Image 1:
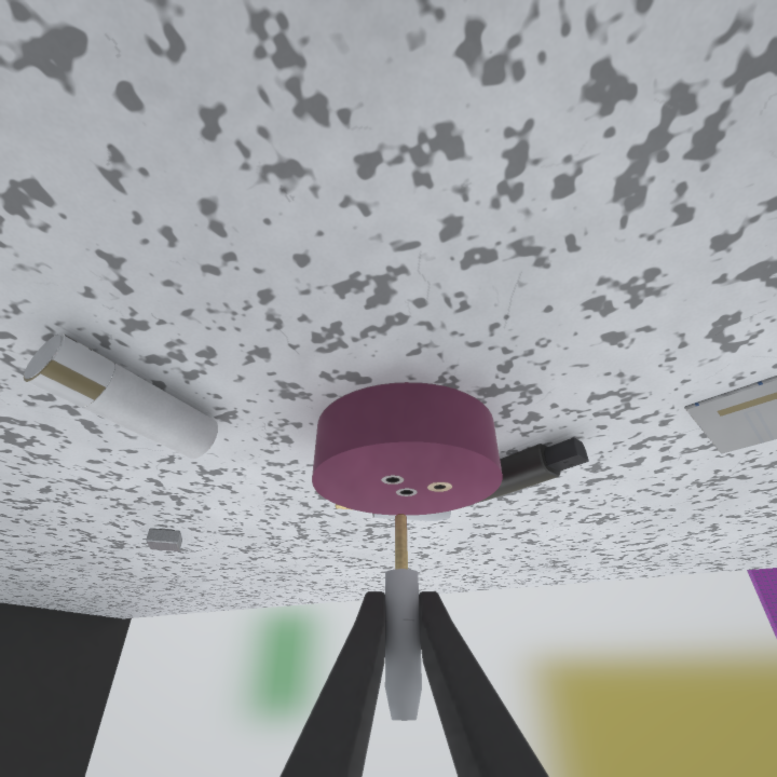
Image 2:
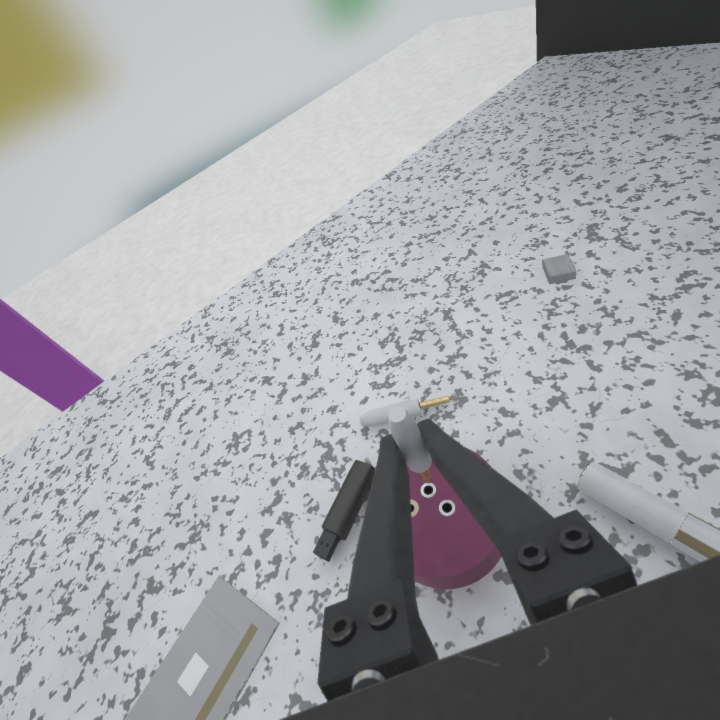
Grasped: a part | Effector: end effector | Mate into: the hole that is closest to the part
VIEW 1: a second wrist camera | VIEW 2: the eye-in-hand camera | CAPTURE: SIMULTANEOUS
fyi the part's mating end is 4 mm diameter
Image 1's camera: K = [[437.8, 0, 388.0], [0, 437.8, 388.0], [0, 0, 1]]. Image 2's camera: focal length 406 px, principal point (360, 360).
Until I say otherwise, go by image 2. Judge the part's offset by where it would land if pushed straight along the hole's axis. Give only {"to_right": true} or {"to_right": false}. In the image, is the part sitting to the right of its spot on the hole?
{"to_right": true}
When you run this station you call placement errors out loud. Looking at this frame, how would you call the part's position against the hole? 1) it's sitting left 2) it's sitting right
2
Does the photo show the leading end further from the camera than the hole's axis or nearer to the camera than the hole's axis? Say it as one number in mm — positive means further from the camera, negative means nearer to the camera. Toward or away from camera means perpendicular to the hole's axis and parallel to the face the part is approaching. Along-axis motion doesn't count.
1
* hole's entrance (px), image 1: (406, 492)
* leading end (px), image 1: (400, 515)
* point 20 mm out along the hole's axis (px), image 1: (408, 553)
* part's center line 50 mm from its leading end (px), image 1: (403, 699)
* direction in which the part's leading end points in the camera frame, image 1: [0.00, -0.83, 0.56]
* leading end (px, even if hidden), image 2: (428, 480)
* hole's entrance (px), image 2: (428, 490)
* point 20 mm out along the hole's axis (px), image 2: (418, 470)
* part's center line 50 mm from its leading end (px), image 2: (400, 421)
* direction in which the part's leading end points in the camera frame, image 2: [0.33, 0.64, 0.70]
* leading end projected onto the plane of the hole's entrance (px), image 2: (432, 487)
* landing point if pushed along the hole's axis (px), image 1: (400, 493)
